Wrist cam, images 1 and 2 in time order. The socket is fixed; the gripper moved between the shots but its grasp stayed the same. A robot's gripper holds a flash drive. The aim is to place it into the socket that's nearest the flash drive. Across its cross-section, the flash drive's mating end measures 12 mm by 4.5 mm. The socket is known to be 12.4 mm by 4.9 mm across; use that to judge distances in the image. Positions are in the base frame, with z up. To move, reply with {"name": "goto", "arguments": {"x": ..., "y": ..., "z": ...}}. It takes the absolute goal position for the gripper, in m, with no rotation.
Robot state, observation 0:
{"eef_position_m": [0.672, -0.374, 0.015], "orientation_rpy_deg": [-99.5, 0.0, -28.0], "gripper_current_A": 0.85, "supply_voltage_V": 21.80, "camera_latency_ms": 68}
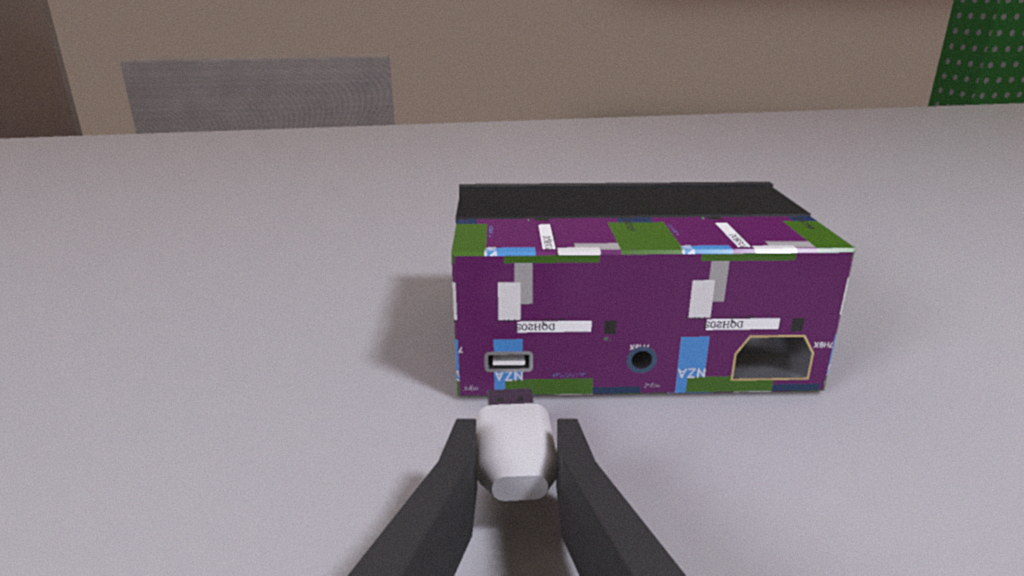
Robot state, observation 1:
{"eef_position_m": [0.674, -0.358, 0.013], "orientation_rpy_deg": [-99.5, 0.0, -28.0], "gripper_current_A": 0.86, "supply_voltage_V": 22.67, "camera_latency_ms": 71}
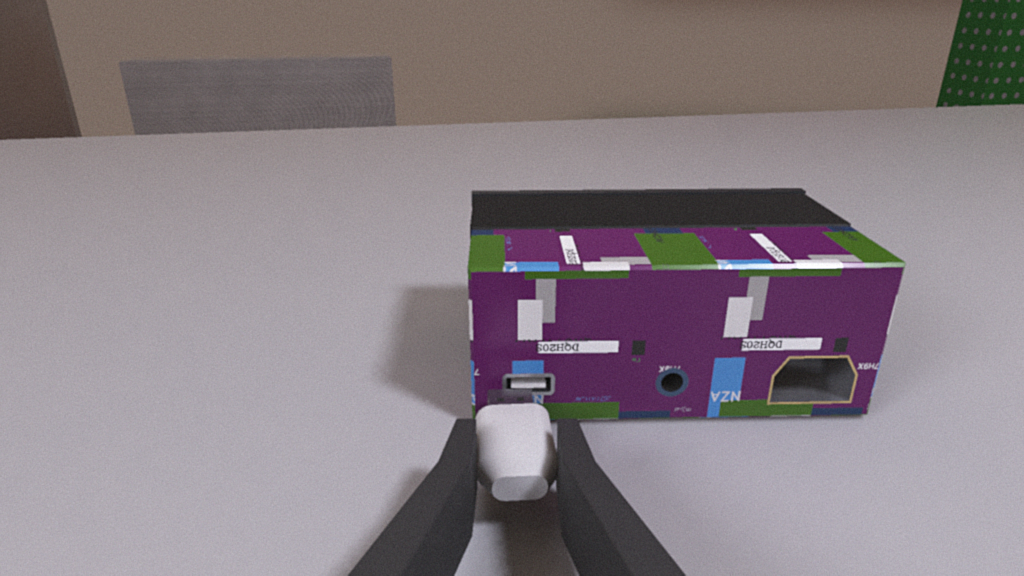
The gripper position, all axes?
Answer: [0.674, -0.358, 0.013]
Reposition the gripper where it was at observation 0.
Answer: {"name": "goto", "arguments": {"x": 0.672, "y": -0.374, "z": 0.015}}
